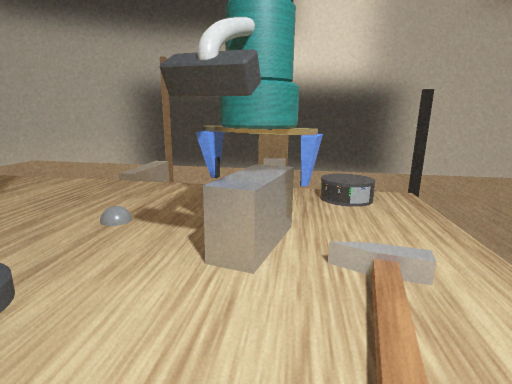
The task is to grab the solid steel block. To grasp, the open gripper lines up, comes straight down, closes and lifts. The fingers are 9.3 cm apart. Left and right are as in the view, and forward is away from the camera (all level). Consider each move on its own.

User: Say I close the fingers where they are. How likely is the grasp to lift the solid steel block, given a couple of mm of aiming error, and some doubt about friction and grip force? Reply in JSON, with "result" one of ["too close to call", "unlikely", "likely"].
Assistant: {"result": "too close to call"}

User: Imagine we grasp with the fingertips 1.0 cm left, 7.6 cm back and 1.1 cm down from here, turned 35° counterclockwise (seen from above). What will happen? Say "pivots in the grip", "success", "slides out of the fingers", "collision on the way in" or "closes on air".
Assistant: slides out of the fingers

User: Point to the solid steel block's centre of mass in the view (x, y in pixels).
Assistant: [255, 209]
